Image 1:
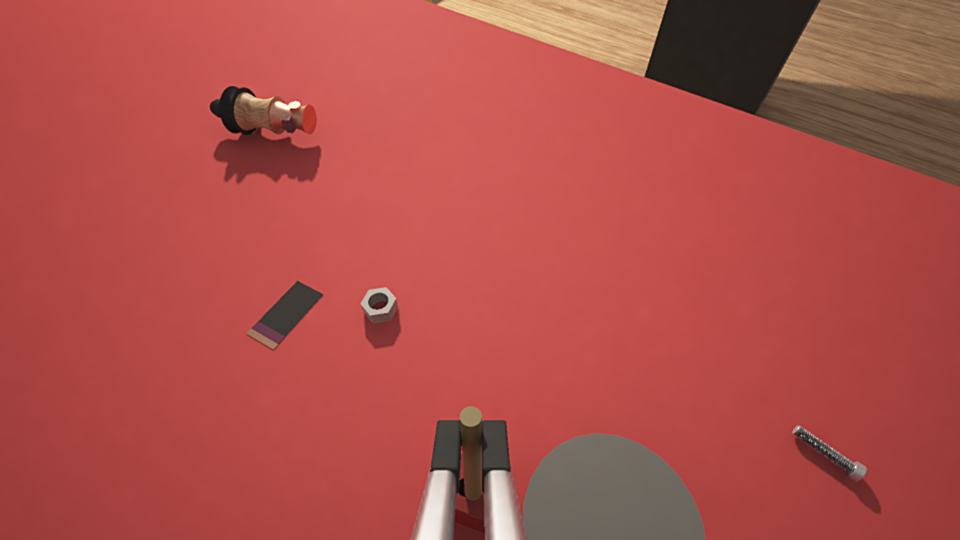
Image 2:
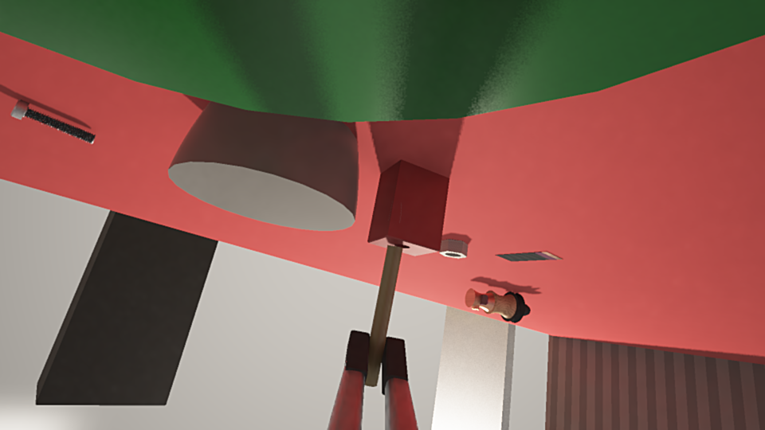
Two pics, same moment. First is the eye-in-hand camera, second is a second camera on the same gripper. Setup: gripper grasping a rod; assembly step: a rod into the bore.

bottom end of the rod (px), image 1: [473, 491]
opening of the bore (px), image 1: [465, 487]
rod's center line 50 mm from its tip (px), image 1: [471, 434]
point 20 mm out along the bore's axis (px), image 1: [464, 476]
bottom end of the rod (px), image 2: [395, 246]
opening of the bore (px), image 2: [402, 246]
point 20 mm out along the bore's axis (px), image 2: [395, 288]
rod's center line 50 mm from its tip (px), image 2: [374, 355]
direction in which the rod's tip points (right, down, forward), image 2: [0.19, -0.98, 0.11]
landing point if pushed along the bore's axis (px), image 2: [395, 244]
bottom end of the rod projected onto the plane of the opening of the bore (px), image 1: [473, 492]
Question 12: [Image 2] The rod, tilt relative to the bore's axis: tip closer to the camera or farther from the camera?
closer
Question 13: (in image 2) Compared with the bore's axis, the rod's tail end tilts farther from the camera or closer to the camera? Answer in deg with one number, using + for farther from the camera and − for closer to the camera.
11
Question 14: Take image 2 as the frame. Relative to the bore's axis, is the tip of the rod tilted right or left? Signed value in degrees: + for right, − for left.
1
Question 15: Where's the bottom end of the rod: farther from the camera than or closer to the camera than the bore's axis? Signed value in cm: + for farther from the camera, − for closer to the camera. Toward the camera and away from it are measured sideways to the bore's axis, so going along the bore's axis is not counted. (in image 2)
-0.24
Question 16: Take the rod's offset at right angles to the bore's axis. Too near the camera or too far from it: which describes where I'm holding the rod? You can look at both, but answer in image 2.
Too near the camera.
